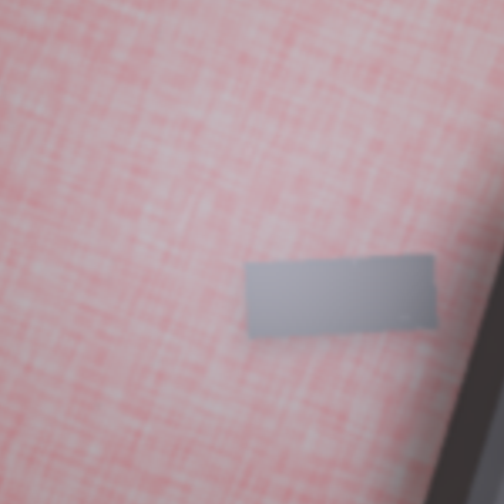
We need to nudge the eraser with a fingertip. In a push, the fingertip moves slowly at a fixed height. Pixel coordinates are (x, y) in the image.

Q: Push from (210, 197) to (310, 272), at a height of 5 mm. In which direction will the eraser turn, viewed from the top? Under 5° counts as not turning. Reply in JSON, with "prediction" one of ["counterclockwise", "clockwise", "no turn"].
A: {"prediction": "counterclockwise"}
